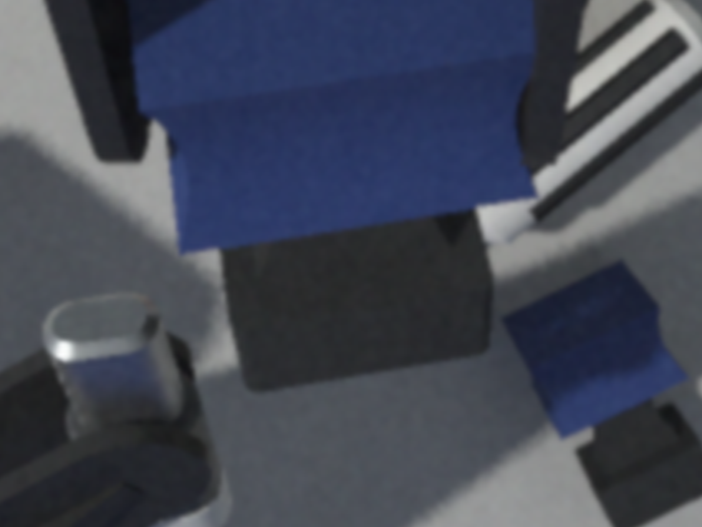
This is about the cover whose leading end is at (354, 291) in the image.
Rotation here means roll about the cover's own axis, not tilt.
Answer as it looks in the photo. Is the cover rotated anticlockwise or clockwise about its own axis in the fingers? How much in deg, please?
anticlockwise, 10°

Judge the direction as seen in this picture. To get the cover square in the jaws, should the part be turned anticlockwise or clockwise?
clockwise

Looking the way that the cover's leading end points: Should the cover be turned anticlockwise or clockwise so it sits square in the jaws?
clockwise
